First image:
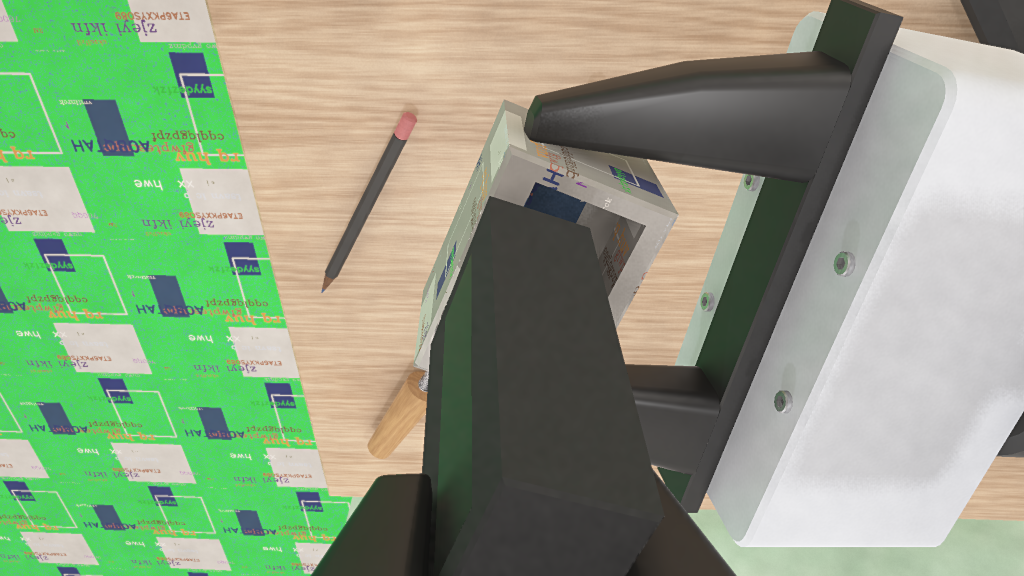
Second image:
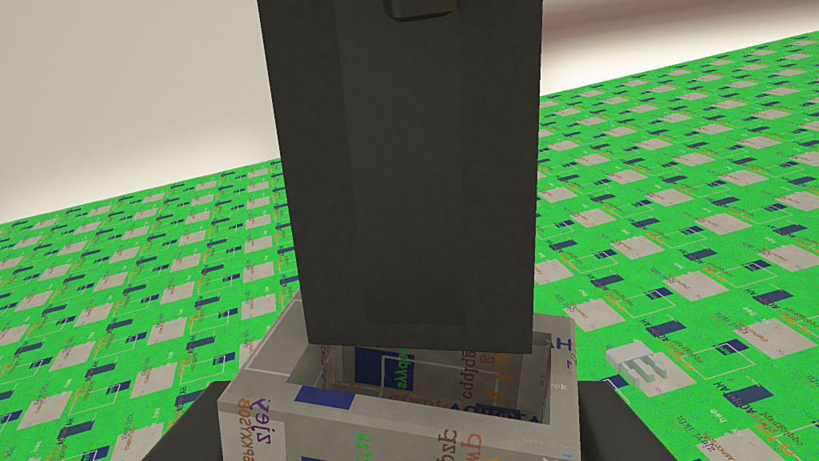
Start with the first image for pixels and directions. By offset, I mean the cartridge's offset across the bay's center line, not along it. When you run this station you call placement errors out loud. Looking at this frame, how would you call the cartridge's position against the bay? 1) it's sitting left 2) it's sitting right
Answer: 1
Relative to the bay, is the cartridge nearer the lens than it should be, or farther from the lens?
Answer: Nearer
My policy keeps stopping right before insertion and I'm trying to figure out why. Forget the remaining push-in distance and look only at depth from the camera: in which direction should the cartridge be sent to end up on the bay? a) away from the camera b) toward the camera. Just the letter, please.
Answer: a
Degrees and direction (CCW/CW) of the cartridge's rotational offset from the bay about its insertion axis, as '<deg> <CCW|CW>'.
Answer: 3 CCW
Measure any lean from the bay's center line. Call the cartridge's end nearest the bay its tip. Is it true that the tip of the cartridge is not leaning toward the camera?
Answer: No
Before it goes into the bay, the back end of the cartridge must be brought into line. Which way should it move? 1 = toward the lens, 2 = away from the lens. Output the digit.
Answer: 1
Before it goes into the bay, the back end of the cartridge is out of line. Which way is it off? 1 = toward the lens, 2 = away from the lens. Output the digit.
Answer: 2
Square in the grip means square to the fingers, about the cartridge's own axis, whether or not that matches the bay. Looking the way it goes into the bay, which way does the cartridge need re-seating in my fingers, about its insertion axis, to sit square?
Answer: Counterclockwise
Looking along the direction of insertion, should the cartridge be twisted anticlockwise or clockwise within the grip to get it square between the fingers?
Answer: anticlockwise
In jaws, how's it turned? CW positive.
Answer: +22°
